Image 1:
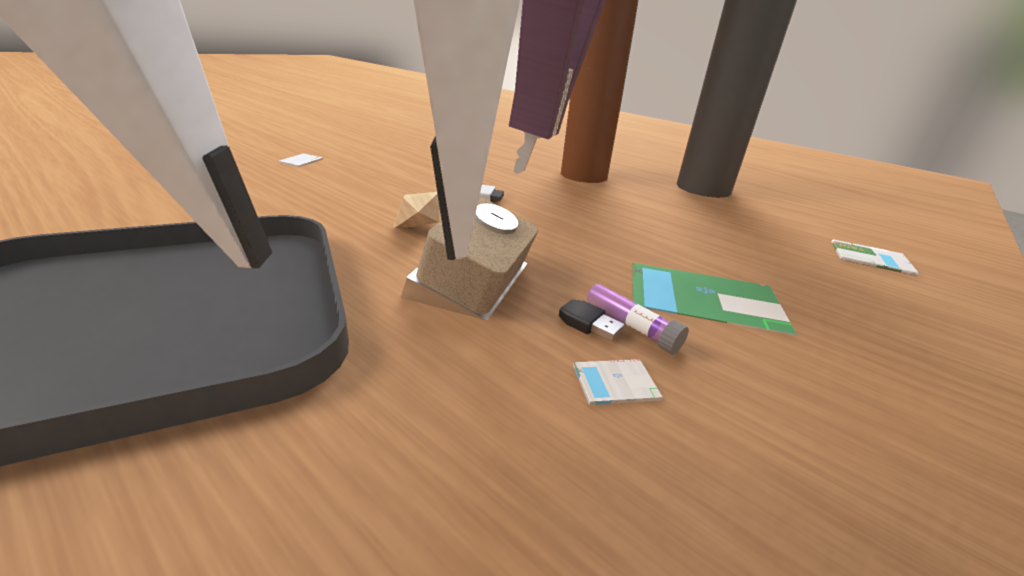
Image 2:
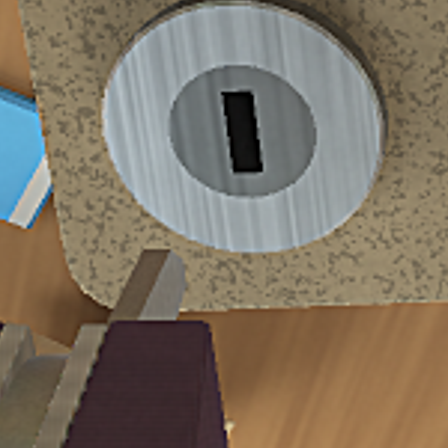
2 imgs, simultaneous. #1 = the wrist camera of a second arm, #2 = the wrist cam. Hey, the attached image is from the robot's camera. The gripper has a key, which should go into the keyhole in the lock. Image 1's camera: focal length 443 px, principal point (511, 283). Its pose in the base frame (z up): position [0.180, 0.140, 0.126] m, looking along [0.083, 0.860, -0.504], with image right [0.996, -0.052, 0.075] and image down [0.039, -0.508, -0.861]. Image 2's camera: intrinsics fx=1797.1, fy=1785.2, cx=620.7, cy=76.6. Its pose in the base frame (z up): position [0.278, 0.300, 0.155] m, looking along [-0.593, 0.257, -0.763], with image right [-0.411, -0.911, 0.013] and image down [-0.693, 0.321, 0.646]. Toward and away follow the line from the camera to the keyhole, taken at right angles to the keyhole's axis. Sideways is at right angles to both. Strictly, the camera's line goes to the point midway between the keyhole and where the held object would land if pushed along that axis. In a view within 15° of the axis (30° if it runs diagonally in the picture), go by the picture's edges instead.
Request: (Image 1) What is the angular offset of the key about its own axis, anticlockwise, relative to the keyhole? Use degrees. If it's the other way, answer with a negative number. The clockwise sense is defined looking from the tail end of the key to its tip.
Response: -2
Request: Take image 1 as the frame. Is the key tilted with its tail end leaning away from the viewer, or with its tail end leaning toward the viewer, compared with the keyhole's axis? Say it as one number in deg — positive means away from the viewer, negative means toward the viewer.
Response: 0
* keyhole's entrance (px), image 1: (497, 216)
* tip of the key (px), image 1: (516, 172)
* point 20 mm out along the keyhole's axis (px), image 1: (509, 185)
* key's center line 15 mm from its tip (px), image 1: (525, 146)
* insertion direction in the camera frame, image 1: [-0.35, 0.76, 0.55]
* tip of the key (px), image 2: (171, 272)
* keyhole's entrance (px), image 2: (242, 132)
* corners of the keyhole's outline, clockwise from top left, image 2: (221, 91), (252, 90), (263, 172), (233, 173)
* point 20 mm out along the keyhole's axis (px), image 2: (195, 234)
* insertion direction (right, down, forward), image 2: [0.00, -0.39, 0.92]
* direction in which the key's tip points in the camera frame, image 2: [0.00, -0.41, 0.91]
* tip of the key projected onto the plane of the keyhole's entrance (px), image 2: (241, 123)
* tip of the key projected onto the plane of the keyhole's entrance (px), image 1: (498, 216)
